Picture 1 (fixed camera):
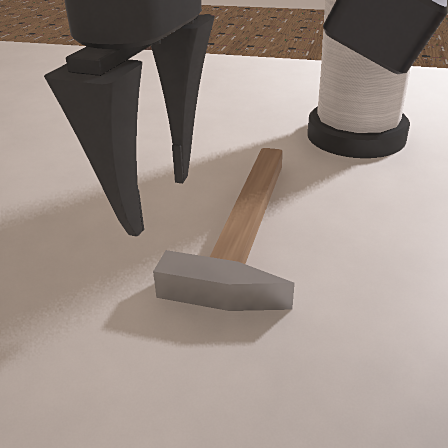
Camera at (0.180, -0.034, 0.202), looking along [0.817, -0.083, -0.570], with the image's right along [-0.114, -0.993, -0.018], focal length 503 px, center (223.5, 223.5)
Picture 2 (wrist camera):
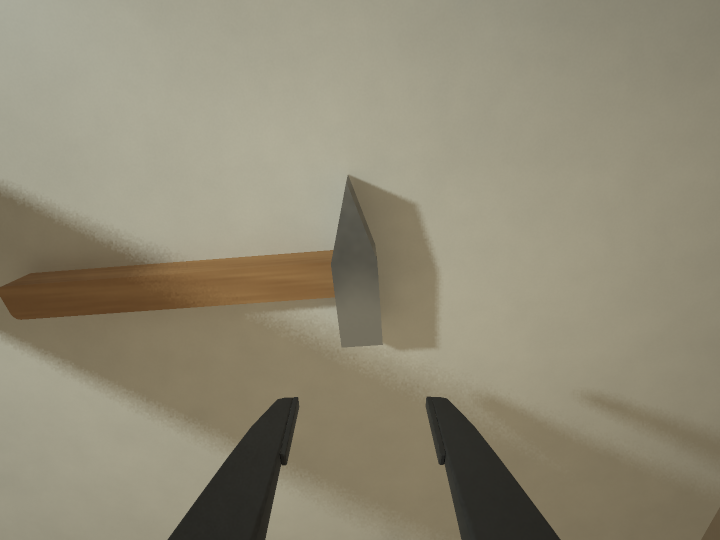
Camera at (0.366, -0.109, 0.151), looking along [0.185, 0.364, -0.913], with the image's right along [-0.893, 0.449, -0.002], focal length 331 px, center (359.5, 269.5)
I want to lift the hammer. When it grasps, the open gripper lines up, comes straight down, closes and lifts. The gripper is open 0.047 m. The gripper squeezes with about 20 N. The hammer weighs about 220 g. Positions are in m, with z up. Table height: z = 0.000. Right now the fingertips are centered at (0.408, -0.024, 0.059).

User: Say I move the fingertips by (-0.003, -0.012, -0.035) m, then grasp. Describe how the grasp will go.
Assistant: The fingers miss it, and close on air.

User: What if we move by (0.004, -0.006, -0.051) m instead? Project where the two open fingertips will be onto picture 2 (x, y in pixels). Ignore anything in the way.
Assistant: (302, 319) and (395, 318)

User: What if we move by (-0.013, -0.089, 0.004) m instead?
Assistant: (157, 162) and (342, 160)

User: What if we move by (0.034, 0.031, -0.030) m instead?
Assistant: (283, 419) and (376, 419)
